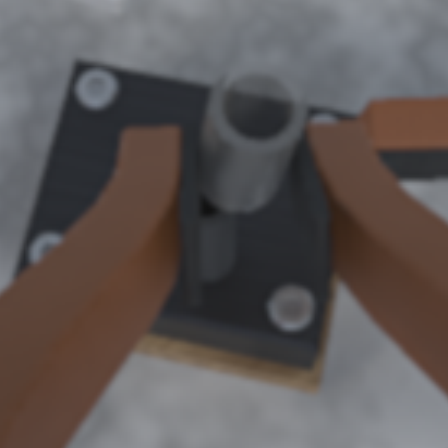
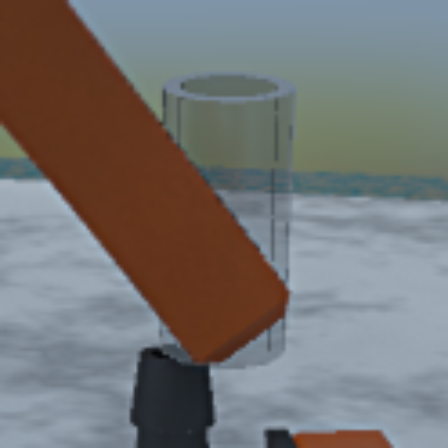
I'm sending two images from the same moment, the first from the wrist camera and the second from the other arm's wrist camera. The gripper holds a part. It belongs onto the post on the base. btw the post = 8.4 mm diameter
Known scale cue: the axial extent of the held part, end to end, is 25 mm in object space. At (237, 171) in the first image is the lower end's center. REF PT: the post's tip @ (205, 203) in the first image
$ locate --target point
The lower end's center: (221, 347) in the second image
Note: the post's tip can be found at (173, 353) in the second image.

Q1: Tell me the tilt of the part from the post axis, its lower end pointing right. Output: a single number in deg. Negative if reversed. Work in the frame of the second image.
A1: 0
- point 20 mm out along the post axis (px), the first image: (203, 157)
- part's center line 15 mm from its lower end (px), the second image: (225, 195)
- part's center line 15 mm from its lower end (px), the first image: (249, 135)
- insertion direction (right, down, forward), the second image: [0.02, 0.97, 0.23]
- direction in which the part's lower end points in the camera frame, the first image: [-0.05, 0.42, 0.91]

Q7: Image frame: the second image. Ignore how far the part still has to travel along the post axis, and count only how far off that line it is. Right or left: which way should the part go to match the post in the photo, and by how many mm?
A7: Left, 4.5 mm

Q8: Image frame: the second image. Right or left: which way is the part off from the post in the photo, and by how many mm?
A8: Right, 4.5 mm
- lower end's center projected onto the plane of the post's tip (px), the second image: (221, 365)
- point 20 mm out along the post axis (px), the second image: (176, 150)

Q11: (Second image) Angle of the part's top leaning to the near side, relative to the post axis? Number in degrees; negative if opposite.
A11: 5

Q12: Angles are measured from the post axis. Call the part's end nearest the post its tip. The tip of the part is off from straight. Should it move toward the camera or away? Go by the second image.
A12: toward

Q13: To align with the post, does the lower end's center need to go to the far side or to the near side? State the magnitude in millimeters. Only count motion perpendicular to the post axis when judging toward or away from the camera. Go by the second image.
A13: far side, 4.0 mm

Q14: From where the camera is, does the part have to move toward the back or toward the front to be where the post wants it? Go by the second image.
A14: back
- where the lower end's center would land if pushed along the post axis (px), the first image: (237, 175)

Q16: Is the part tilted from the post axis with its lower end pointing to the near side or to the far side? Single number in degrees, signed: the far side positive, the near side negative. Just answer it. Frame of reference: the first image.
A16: 0

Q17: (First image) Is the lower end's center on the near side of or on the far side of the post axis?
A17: far side

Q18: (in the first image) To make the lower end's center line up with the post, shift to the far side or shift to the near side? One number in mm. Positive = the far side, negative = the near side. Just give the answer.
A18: -4.1
